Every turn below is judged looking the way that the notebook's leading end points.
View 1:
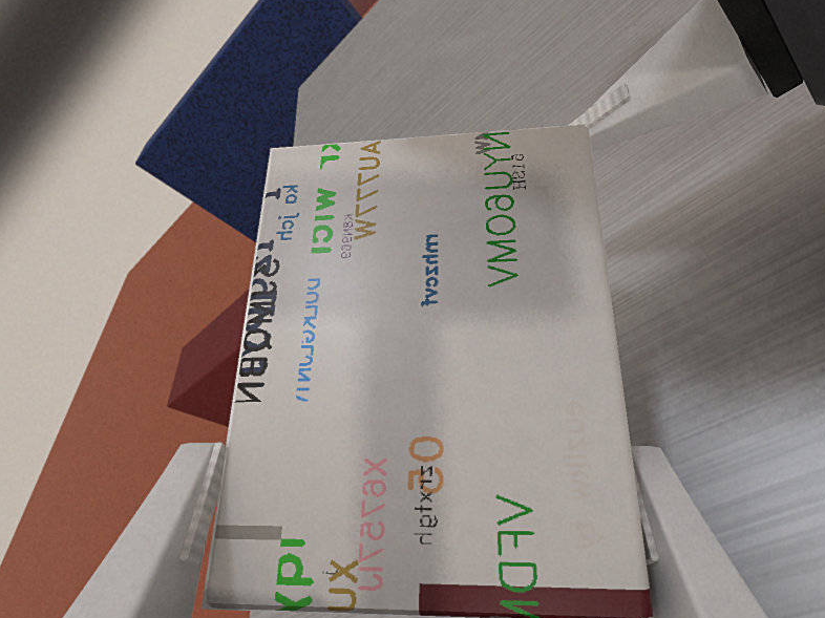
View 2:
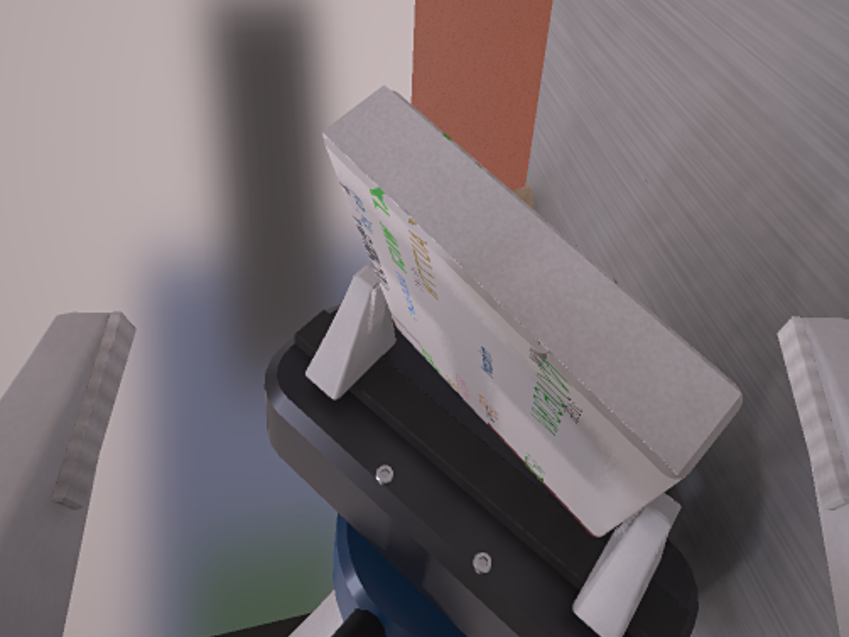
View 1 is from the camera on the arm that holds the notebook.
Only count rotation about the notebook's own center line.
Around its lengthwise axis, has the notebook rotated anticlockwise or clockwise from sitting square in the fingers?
Anticlockwise

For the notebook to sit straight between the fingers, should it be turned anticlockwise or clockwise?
Clockwise
